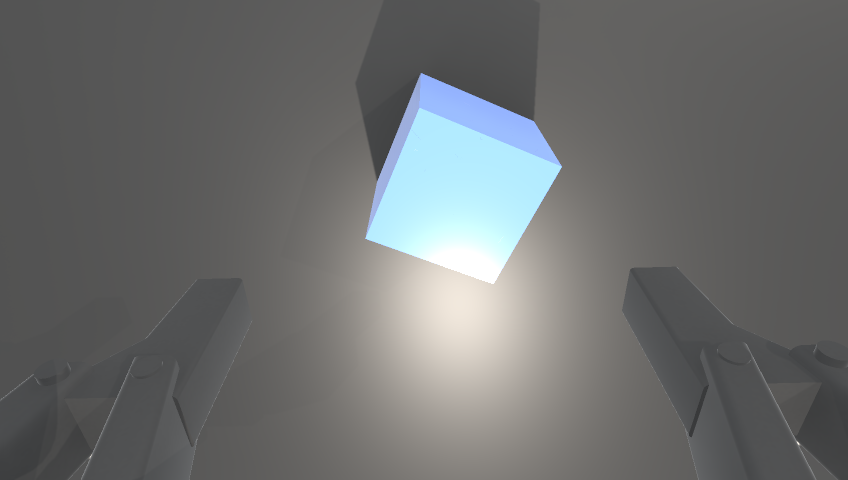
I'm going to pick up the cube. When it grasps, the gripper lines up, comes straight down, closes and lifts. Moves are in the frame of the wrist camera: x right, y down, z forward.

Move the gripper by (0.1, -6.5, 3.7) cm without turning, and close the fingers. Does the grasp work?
No

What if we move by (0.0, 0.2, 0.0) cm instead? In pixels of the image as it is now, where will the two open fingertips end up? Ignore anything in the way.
(247, 307) and (625, 298)

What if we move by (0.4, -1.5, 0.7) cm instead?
(277, 232) and (633, 222)

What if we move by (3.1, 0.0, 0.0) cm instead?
(395, 300) and (775, 291)

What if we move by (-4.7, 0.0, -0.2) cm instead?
(19, 302) and (403, 292)

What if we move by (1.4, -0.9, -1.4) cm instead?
(299, 258) and (734, 247)

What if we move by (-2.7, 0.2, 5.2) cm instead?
(216, 287) and (472, 280)
